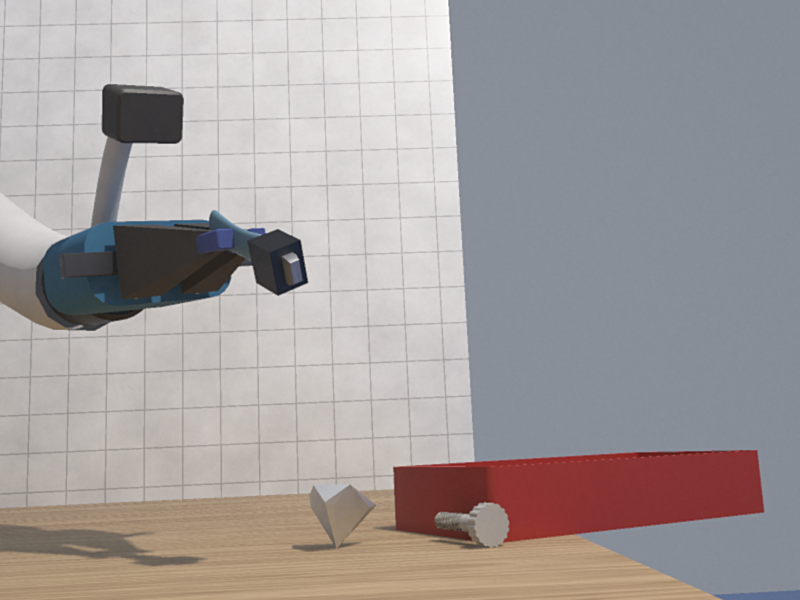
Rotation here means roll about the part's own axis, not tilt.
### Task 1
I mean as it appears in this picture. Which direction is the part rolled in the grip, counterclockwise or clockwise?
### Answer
counterclockwise

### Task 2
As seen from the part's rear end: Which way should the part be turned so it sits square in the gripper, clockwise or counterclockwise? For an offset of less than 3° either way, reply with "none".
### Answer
counterclockwise
